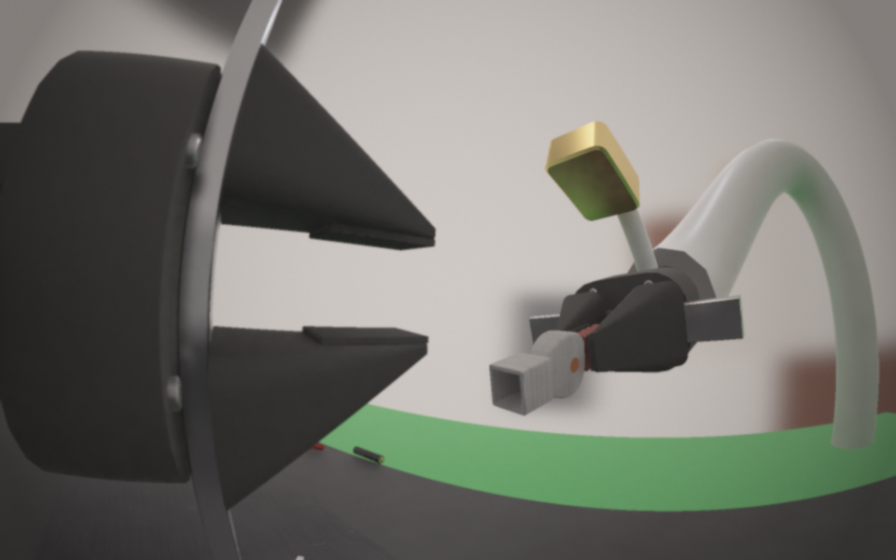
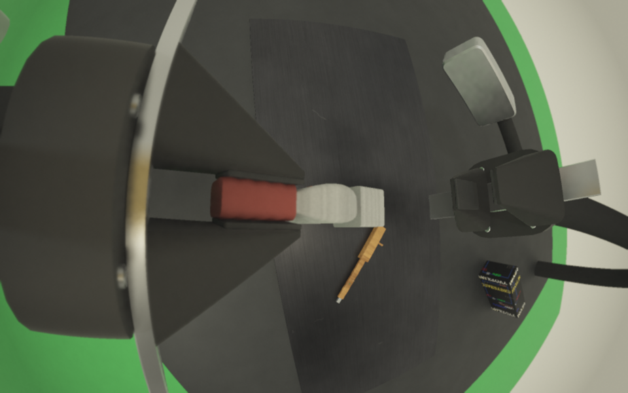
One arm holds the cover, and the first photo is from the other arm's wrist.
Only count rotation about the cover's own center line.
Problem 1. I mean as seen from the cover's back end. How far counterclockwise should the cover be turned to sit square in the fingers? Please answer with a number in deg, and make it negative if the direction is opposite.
-6.4

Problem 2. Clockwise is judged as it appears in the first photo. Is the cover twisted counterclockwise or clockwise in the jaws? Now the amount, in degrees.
Clockwise, 6.4 degrees

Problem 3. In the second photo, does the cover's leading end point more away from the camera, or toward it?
Away

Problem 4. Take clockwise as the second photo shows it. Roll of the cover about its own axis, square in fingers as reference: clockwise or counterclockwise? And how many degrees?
Counterclockwise, 6.4 degrees
